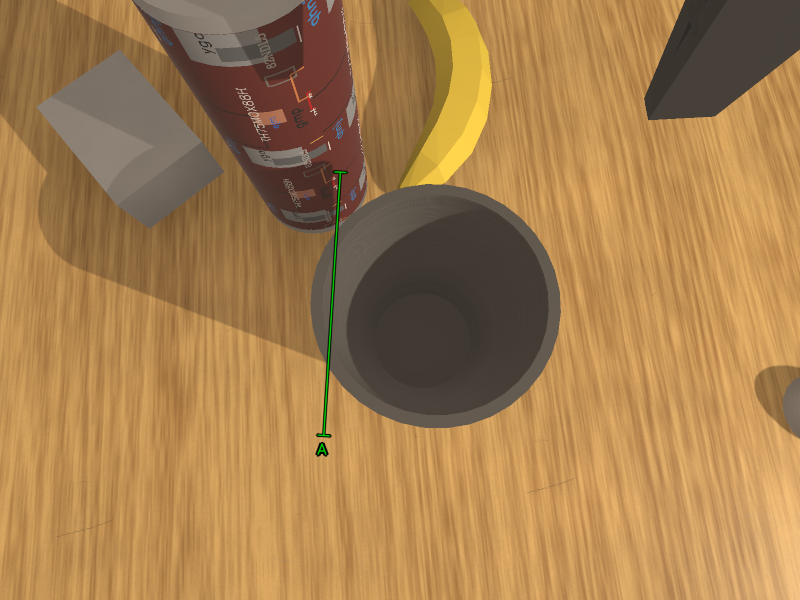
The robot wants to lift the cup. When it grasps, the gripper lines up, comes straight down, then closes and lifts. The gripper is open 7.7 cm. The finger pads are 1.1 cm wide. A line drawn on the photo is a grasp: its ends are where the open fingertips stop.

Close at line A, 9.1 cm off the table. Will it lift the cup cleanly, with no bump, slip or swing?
No
